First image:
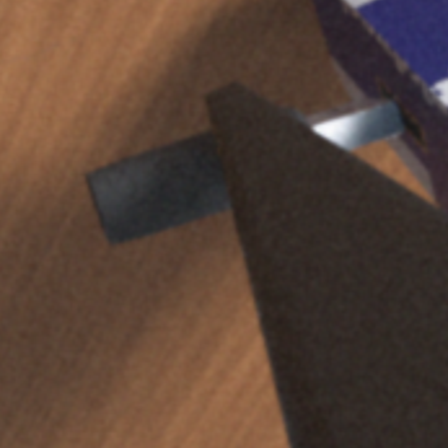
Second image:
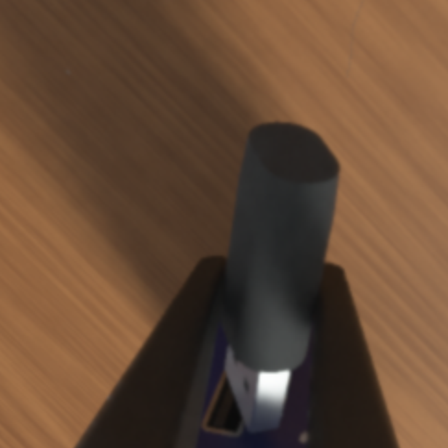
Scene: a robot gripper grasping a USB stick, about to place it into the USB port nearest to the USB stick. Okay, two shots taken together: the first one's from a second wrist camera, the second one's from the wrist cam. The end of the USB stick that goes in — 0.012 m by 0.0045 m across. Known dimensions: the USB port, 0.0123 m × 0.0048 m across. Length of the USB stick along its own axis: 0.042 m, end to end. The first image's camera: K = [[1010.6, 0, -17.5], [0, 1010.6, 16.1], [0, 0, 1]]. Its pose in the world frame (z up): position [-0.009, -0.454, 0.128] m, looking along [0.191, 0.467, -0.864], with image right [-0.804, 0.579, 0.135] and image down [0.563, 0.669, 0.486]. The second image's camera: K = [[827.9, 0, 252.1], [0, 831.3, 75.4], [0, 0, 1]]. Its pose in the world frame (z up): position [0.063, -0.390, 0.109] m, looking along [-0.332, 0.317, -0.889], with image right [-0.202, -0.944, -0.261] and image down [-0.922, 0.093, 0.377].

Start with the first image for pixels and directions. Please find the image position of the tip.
(384, 114)
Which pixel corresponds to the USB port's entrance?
(401, 114)
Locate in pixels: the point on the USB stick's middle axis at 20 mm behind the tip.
(247, 159)
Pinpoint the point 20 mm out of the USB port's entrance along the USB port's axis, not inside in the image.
(270, 170)
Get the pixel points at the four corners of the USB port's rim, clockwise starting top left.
(377, 78), (420, 127), (427, 152), (384, 102)
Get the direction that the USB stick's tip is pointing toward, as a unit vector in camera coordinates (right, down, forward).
[0.95, -0.31, 0.00]
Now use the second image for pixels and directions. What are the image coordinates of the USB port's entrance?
(233, 399)
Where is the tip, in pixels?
(250, 397)
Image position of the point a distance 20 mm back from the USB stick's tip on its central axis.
(269, 289)
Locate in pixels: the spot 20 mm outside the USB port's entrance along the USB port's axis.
(231, 288)
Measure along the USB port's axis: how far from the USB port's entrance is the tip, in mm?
3.0 mm
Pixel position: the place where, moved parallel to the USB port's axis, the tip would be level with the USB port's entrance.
(250, 413)
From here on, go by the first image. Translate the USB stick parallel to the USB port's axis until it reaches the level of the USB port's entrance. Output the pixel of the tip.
(404, 105)
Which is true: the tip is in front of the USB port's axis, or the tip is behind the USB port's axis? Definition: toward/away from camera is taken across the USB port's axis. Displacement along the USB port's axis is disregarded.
in front
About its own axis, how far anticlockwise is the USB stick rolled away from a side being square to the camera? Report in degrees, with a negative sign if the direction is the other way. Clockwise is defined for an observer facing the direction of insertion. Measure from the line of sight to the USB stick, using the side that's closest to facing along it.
-9
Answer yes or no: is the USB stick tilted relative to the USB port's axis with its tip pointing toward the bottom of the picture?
yes
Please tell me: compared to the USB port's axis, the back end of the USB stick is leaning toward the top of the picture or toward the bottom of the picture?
up
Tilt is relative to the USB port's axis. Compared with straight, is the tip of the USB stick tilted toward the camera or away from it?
The tip is tilted 7° away from the camera.
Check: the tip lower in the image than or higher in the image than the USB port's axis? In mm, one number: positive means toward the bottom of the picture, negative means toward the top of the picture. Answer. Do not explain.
-1.0
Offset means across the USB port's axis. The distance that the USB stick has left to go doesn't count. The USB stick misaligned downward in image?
No
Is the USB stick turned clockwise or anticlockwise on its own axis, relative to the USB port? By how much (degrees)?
34 degrees anticlockwise
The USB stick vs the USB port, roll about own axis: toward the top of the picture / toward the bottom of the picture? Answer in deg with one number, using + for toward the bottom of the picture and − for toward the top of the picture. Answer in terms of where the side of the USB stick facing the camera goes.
-34
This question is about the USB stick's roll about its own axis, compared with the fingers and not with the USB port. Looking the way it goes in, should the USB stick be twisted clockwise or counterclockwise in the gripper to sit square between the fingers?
It should be twisted clockwise in the gripper.
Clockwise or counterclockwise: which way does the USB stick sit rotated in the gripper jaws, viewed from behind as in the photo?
Counterclockwise
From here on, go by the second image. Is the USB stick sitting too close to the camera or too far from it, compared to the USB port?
Too close
